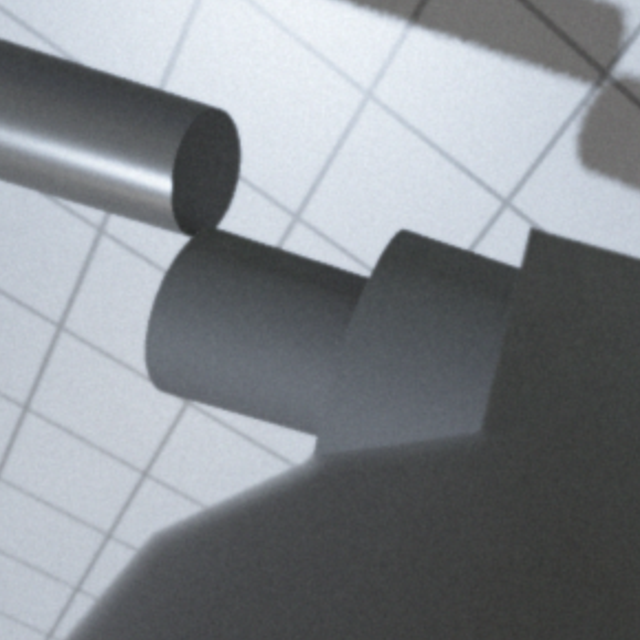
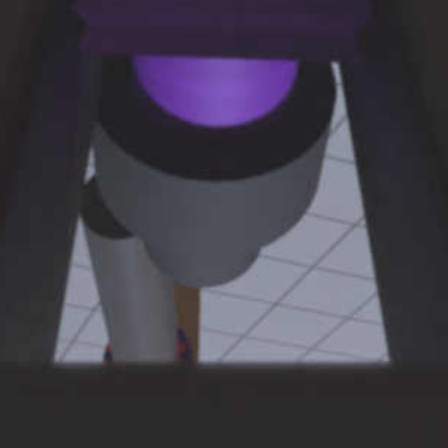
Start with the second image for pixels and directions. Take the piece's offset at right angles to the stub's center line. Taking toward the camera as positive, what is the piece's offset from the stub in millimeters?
7.6 mm

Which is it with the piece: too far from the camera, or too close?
Too close to the camera, 7.6 mm.

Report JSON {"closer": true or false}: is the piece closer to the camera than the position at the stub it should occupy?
{"closer": true}

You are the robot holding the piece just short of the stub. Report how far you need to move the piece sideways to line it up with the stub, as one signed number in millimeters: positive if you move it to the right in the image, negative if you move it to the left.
-11.7 mm

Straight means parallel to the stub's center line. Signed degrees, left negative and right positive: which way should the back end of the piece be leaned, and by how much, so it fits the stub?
-3.5°

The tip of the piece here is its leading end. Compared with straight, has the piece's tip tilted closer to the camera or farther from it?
Closer to the camera.
